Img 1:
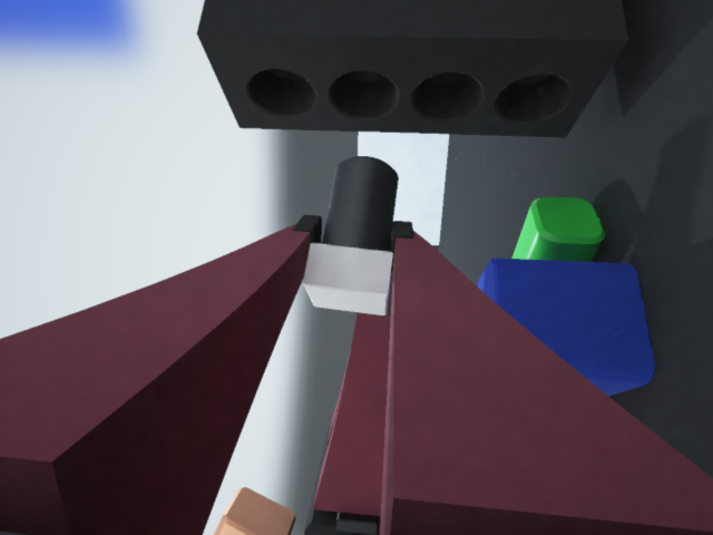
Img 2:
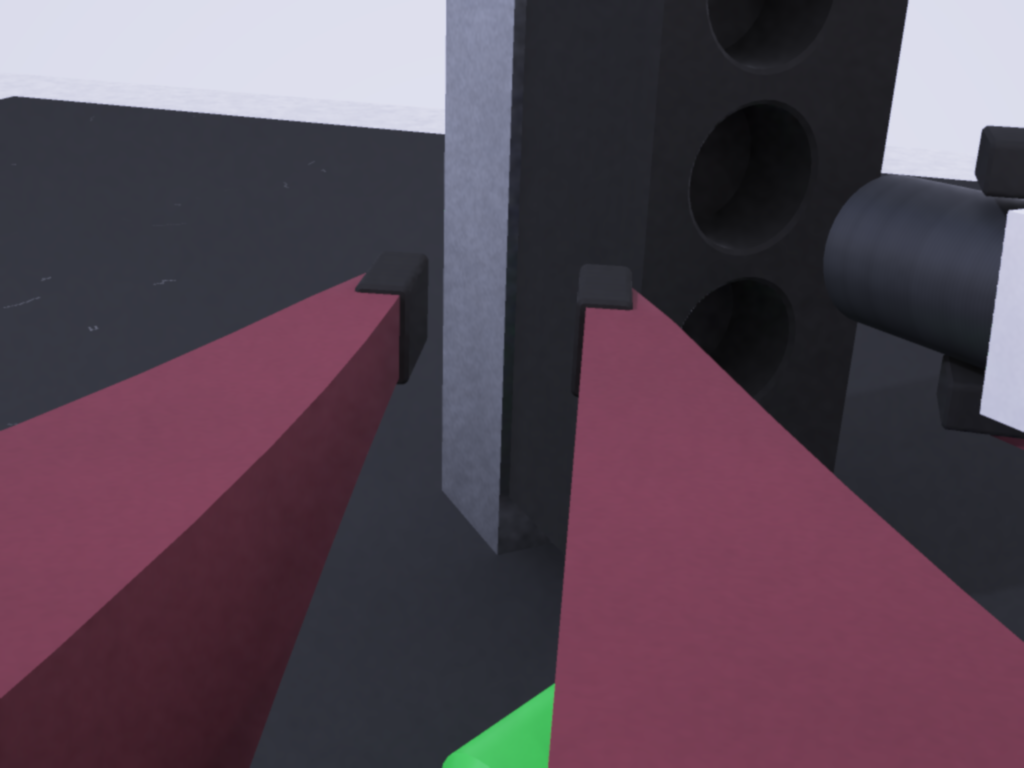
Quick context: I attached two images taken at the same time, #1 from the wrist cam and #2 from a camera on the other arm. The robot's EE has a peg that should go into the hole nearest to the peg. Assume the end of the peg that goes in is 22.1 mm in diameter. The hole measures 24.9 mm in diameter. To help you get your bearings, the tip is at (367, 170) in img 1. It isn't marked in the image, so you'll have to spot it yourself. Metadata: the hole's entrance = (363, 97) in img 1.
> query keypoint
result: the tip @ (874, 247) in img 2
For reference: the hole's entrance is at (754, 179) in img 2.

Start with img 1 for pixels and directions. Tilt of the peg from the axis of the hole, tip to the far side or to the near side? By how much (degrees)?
1° to the near side
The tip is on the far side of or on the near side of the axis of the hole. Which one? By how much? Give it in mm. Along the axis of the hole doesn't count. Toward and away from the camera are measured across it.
0.4 mm to the far side
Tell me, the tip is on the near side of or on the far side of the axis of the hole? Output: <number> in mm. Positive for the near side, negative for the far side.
-0.4
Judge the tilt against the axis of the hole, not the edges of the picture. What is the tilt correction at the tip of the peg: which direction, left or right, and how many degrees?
Left, 4°
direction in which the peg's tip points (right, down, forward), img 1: [0.14, -0.93, 0.33]
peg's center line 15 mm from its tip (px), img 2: (950, 269)
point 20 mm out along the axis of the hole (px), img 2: (832, 208)
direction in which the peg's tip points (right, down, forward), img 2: [-0.42, -0.30, 0.86]
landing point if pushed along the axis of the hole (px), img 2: (749, 198)
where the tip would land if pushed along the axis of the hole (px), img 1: (372, 98)
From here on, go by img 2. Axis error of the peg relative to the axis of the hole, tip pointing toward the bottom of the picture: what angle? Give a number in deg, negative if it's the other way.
4
